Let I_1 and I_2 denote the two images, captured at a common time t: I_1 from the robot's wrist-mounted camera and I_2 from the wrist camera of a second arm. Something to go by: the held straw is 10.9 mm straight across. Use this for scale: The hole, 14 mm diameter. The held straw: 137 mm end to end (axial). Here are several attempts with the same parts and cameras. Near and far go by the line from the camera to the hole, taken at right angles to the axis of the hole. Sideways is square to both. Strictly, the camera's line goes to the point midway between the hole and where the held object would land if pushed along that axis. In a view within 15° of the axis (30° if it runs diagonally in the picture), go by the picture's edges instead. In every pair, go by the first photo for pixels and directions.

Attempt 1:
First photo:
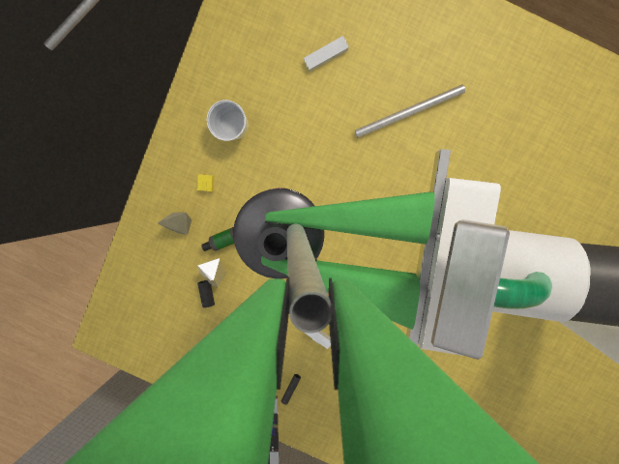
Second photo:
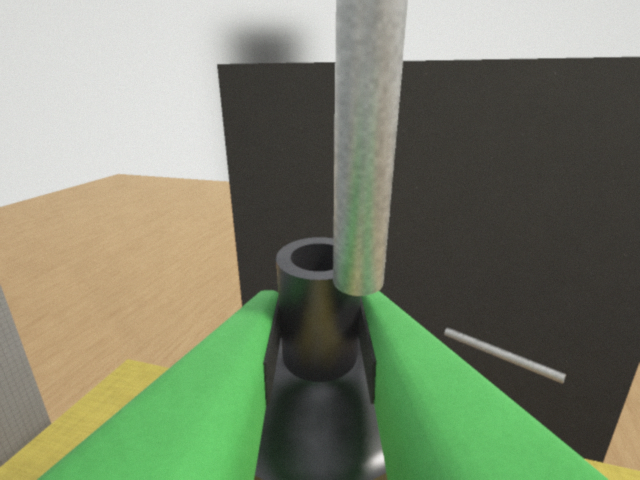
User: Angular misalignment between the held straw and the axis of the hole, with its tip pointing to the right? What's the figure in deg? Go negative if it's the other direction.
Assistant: -2
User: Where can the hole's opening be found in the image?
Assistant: (275, 244)
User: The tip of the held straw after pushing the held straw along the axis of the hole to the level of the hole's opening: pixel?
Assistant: (295, 232)
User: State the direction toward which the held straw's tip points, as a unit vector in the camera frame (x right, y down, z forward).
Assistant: [-0.09, -0.16, 0.98]

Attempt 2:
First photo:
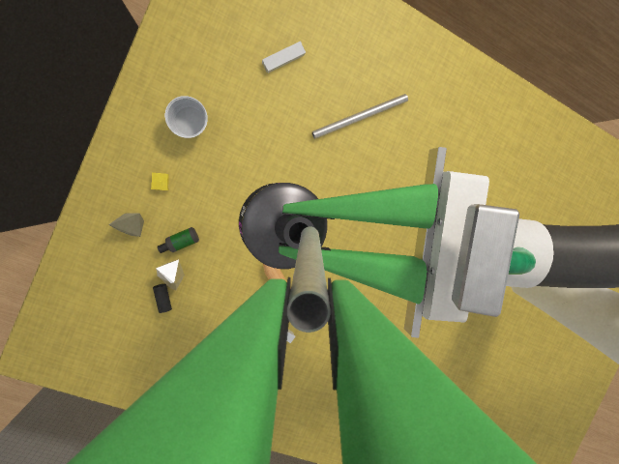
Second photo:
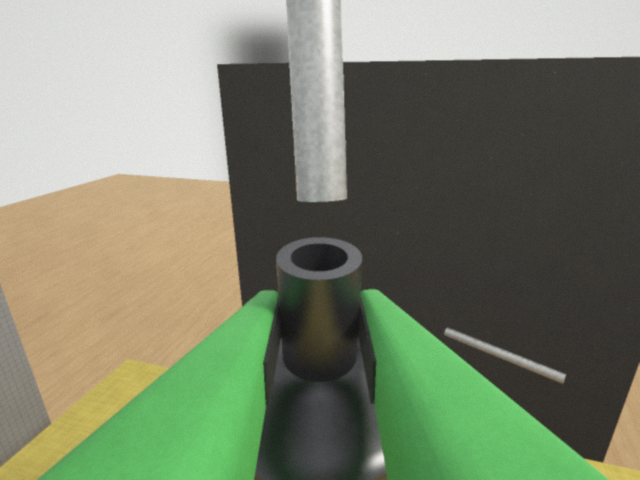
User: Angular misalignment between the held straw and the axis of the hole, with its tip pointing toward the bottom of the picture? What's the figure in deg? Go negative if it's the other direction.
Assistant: -7
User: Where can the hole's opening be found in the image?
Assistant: (299, 233)
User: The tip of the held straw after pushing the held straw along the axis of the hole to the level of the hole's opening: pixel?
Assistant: (303, 232)
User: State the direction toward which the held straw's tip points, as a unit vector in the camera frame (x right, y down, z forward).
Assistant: [-0.02, -0.15, 0.99]

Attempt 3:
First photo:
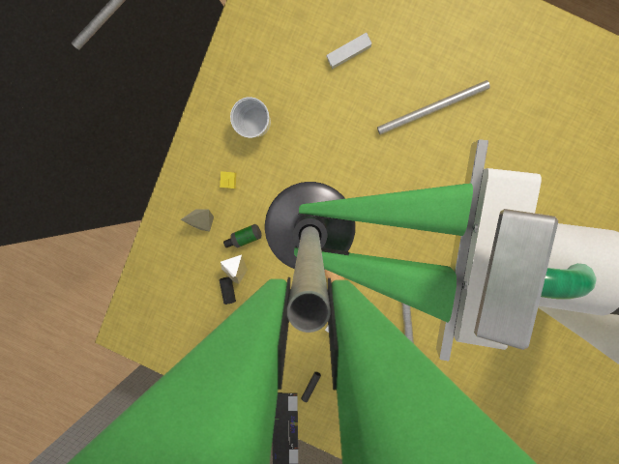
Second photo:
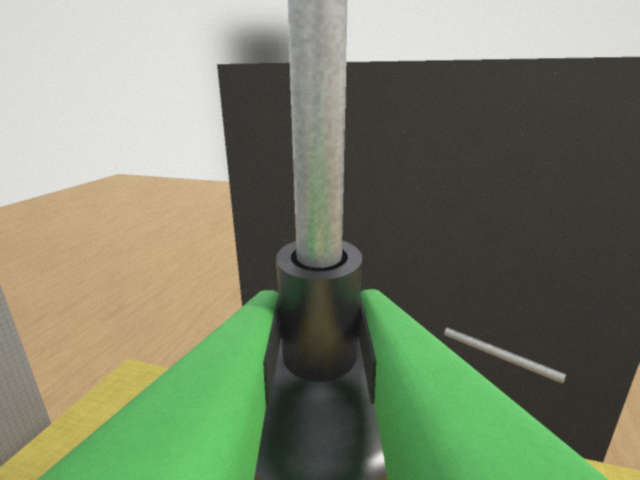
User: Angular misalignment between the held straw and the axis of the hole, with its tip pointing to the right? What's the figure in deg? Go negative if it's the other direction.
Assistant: 0
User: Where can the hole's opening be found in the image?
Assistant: (310, 235)
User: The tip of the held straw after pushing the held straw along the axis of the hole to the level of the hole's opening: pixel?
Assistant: (310, 235)
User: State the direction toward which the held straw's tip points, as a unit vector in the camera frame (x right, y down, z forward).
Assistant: [-0.02, -0.15, 0.99]

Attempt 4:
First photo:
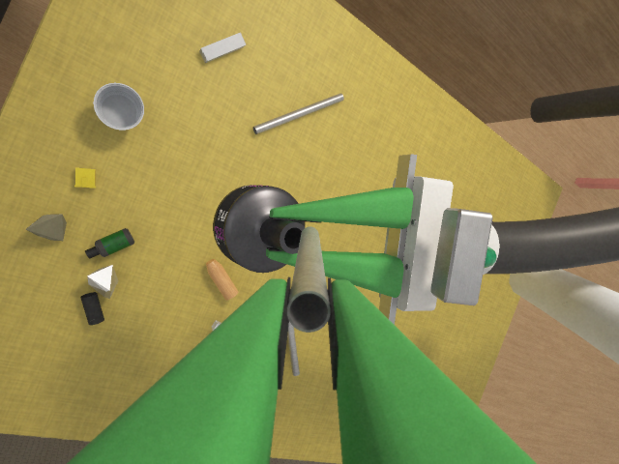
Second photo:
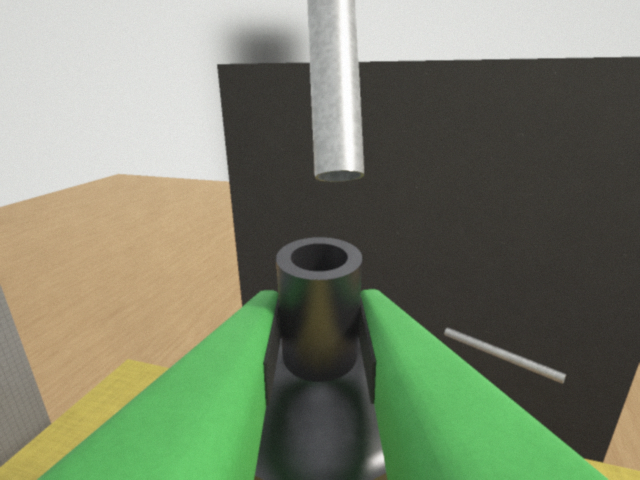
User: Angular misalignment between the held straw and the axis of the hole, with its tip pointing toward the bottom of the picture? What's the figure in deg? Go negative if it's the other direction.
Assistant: -8
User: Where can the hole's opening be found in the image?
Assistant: (294, 238)
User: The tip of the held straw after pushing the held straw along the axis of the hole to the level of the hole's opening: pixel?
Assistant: (294, 231)
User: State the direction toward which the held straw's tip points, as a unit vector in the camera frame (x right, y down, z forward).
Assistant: [-0.02, -0.15, 0.99]

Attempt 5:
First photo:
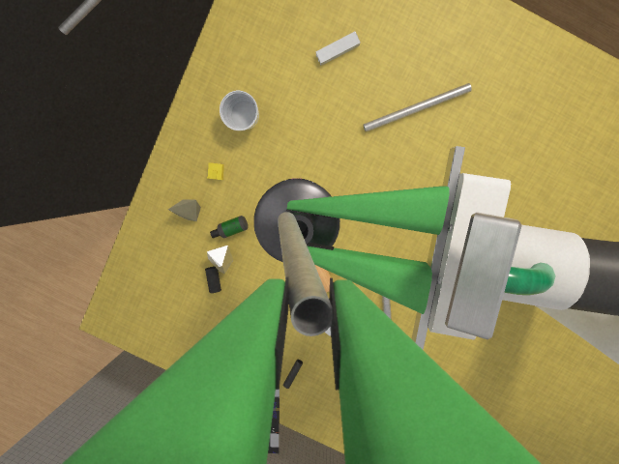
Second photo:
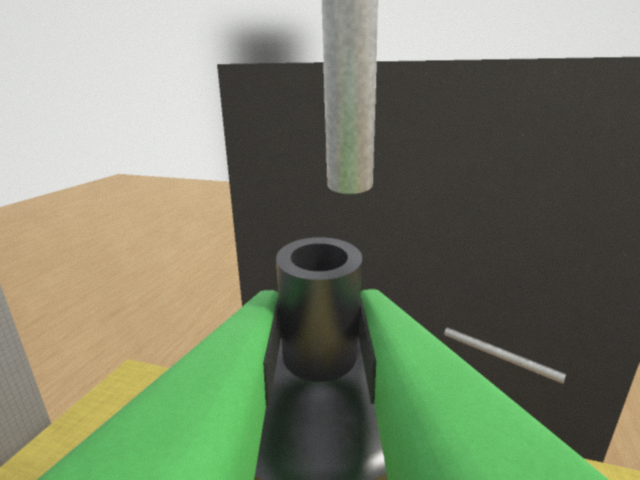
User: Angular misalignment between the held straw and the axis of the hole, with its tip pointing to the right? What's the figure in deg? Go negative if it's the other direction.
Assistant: -4
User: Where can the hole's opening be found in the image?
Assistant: (297, 231)
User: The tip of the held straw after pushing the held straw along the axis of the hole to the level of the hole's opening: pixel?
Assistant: (287, 217)
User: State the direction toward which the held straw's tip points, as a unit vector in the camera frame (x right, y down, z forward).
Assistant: [-0.13, -0.22, 0.97]

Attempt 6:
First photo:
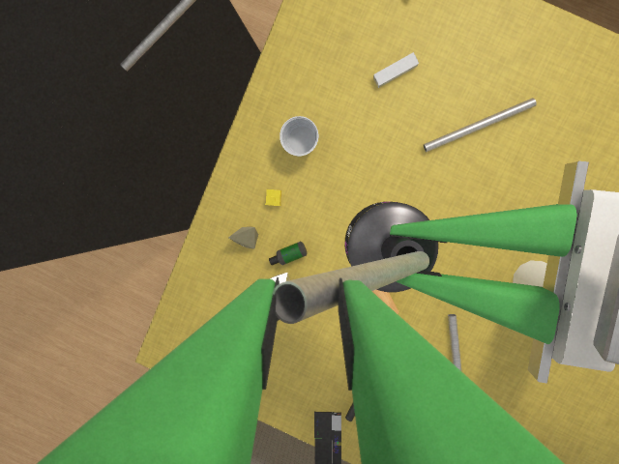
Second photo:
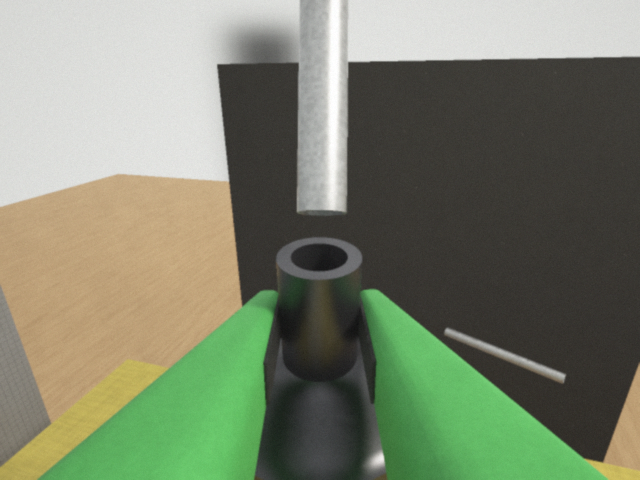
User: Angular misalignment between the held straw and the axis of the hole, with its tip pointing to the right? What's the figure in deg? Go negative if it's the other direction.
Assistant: 29
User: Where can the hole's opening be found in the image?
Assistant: (407, 257)
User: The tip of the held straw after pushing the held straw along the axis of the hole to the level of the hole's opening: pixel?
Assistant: (413, 257)
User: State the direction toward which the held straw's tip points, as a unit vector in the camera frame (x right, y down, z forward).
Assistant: [0.48, -0.03, 0.88]
